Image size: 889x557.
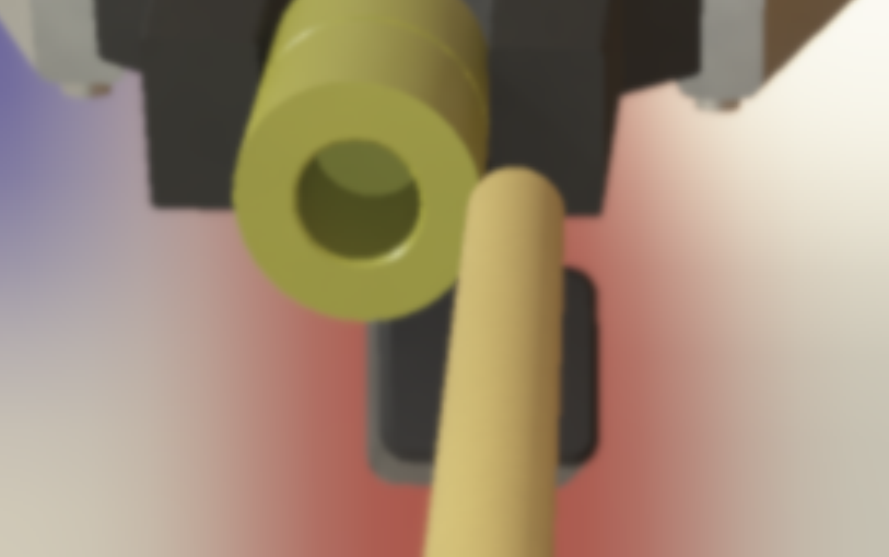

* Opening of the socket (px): (358, 203)
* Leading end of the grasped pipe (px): (516, 215)
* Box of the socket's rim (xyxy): [296, 143, 420, 262]
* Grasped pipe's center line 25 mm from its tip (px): (507, 324)
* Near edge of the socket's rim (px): (364, 143)
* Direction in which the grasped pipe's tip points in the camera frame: [-0.10, -0.47, 0.88]
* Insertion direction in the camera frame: [-0.11, -0.49, 0.87]

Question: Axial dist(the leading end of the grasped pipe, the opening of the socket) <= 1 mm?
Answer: No
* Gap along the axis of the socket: 7.2 mm
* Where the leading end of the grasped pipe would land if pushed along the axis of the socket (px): (517, 185)
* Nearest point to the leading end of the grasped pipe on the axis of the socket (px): (352, 233)
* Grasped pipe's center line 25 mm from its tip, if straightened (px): (510, 332)

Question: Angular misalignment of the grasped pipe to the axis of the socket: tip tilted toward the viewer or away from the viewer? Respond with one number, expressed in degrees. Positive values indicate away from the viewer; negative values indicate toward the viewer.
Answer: +1

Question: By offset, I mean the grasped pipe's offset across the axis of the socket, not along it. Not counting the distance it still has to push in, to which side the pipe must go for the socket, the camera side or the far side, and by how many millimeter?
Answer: To the far side, 3.1 mm.

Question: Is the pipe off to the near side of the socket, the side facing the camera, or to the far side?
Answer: near

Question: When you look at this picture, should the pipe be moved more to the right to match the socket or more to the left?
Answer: left

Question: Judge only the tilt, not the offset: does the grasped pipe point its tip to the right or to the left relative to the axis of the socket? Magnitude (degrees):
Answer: Right, 1 degree
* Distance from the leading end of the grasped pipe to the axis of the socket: 11.6 mm
